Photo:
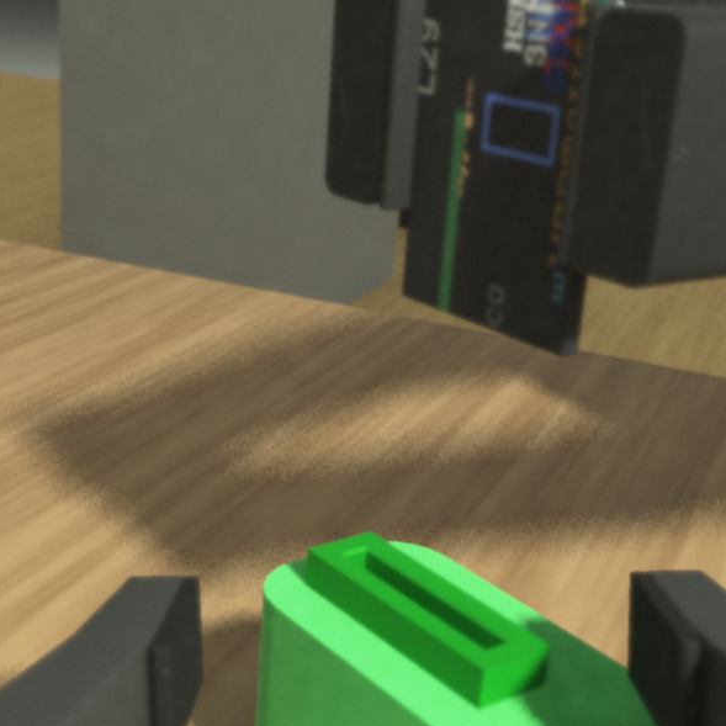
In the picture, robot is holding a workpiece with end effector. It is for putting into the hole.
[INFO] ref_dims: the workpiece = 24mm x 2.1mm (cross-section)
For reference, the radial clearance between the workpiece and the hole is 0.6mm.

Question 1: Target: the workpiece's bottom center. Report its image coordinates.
x=484, y=323
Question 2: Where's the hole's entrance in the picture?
x=422, y=594
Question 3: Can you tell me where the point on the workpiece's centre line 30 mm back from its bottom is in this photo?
x=517, y=14
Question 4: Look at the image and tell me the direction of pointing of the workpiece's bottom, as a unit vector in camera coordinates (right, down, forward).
[-0.05, 0.92, 0.39]
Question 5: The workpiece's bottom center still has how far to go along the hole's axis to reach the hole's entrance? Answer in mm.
34 mm
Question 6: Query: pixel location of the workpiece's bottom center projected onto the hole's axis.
x=454, y=308
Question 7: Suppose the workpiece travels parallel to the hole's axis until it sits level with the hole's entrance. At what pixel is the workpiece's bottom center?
x=448, y=616
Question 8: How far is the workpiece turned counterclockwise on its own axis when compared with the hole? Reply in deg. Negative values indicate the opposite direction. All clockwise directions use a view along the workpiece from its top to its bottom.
0.0
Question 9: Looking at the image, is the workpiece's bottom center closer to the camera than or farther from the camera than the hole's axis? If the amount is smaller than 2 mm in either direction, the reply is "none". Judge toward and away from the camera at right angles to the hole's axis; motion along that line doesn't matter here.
closer
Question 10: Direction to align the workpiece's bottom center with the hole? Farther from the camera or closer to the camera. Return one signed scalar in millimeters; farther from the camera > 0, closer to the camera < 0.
+4
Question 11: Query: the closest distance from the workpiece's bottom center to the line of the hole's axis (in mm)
5 mm
